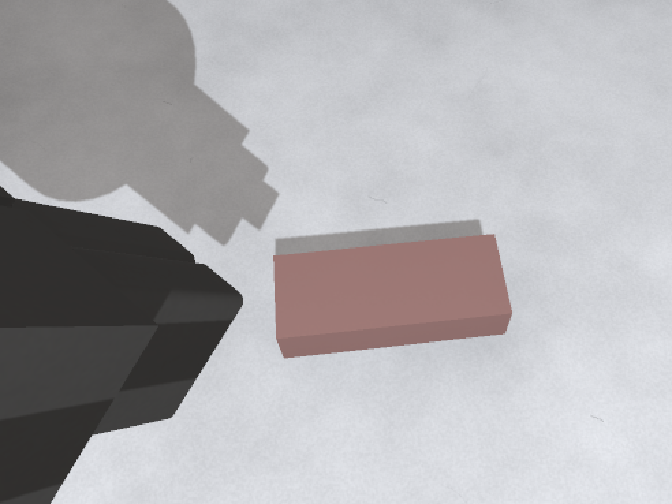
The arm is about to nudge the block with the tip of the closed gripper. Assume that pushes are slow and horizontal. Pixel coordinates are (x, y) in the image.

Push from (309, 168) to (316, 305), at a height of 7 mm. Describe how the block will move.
It slides, and turns counterclockwise by about 40° (seen from above).
